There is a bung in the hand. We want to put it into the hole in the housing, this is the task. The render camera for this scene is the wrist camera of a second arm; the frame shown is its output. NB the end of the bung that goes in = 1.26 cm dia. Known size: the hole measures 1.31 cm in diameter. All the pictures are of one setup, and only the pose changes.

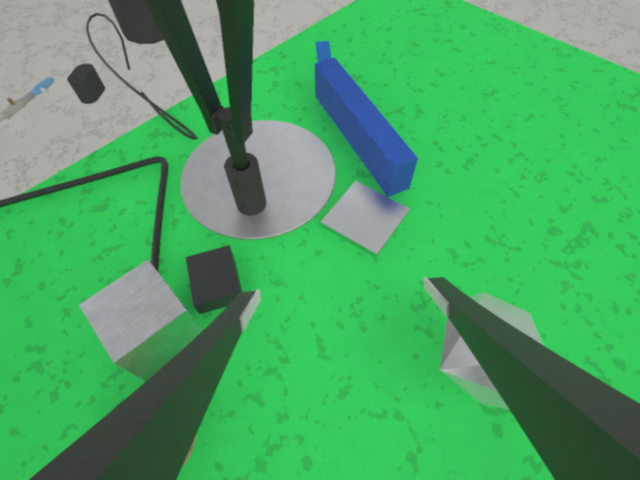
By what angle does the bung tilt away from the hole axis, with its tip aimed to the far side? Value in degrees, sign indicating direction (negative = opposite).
-0.5

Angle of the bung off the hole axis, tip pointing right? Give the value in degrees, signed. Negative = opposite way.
-0.4

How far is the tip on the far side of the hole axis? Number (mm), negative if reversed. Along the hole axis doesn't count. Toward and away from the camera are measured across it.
0.0
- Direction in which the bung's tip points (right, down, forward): [0.01, 0.54, 0.84]

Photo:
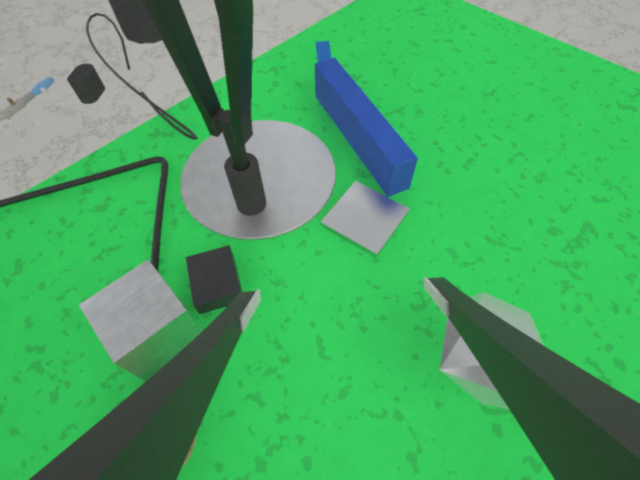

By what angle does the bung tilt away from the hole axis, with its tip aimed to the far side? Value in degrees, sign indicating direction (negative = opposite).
0.0

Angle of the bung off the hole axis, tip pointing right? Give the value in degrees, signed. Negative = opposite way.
0.0

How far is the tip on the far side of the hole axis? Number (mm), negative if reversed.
0.0
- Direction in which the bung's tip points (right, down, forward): [0.02, 0.53, 0.85]

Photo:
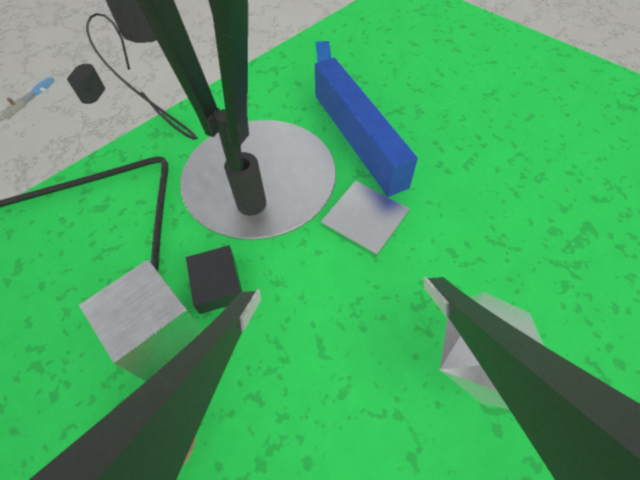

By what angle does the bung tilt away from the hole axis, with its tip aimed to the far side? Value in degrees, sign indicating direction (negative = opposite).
-3.9

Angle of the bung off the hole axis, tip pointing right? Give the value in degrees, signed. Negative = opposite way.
-3.3

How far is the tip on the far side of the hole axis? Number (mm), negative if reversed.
-4.7
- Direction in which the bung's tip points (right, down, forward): [-0.02, 0.60, 0.80]

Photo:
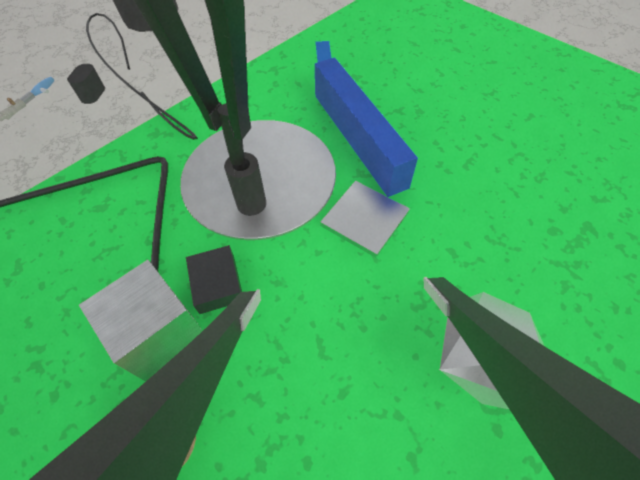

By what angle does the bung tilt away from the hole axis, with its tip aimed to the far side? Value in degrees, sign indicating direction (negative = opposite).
-3.3

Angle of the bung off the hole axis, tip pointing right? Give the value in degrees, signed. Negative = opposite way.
-3.9

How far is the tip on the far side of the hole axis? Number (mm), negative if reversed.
4.0
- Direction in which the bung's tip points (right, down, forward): [-0.03, 0.59, 0.80]

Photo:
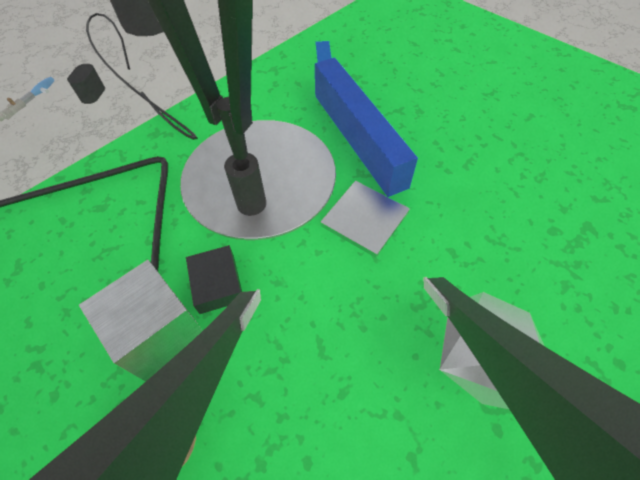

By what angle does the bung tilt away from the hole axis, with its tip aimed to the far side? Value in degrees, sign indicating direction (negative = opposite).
0.0

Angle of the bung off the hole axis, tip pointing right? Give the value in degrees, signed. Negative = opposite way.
0.1

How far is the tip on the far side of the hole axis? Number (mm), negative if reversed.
1.1
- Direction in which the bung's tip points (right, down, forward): [0.02, 0.53, 0.85]

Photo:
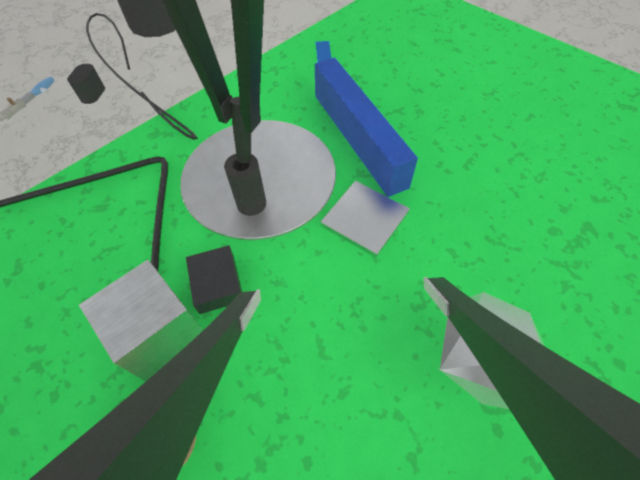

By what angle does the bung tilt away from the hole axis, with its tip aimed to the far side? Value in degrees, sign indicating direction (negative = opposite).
-13.7

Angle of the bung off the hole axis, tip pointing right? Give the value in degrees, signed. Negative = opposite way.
-9.2

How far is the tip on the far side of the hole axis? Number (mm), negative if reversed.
2.2
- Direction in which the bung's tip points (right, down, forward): [-0.07, 0.74, 0.67]

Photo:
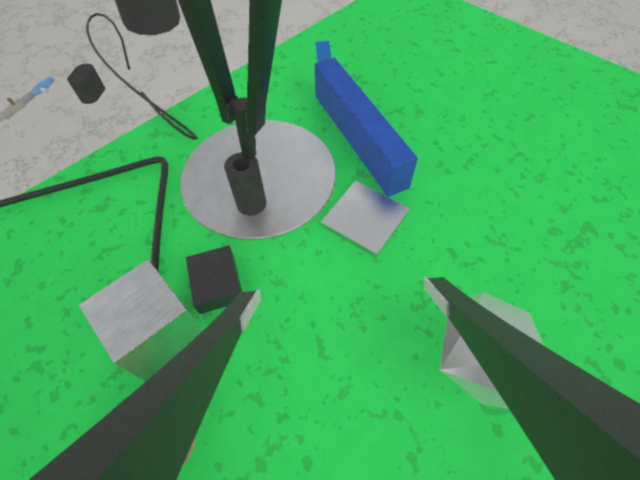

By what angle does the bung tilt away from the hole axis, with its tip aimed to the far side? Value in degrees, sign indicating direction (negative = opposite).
-0.3

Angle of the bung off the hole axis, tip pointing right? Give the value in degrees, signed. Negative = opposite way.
-4.3

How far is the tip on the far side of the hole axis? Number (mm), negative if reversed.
6.5
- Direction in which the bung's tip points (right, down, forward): [-0.05, 0.55, 0.83]

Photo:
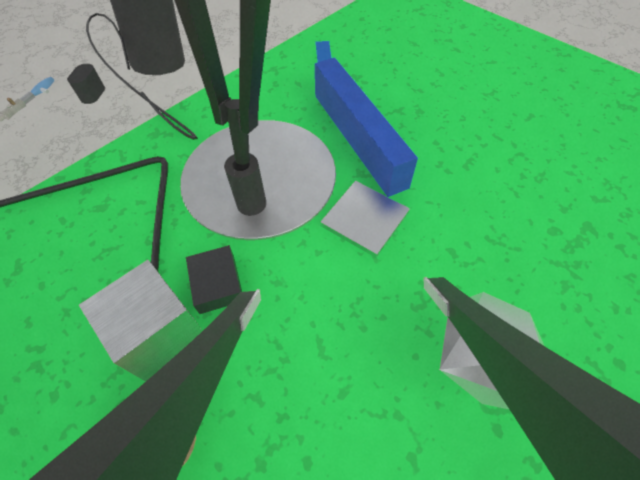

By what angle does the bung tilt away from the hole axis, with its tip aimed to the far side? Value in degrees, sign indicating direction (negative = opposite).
-9.2

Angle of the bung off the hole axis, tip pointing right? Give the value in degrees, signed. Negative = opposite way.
-6.1

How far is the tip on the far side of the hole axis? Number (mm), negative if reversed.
1.2
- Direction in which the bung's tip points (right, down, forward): [-0.04, 0.68, 0.73]
